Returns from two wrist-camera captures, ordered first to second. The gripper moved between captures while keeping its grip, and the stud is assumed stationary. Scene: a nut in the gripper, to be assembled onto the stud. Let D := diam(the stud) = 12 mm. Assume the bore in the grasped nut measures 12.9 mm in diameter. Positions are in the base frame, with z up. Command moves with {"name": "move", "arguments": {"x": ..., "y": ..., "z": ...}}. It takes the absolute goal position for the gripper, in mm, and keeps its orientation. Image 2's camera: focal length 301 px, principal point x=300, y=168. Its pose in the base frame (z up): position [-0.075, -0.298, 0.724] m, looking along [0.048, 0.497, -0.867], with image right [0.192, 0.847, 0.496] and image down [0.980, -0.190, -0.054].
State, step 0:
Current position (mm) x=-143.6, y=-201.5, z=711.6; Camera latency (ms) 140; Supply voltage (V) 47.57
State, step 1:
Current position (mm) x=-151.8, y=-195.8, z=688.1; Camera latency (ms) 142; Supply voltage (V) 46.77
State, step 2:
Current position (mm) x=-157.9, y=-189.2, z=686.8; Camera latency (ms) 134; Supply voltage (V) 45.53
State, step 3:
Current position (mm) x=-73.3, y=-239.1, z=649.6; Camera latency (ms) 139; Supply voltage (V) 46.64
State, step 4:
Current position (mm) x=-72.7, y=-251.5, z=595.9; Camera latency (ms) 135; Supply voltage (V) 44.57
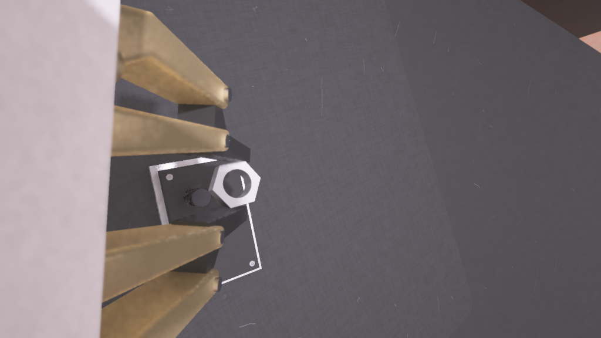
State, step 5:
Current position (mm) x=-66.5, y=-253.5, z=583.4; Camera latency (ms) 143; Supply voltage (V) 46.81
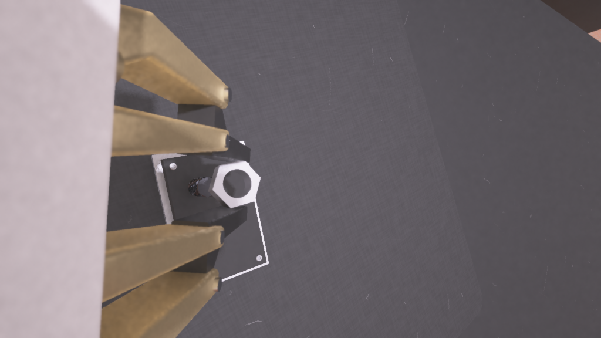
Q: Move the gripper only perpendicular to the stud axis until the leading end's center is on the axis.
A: {"name": "move", "arguments": {"x": -66.6, "y": -257.0, "z": 583.4}}
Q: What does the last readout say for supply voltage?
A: 46.81 V
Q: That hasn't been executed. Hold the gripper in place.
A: {"name": "move", "arguments": {"x": -66.5, "y": -253.5, "z": 583.4}}
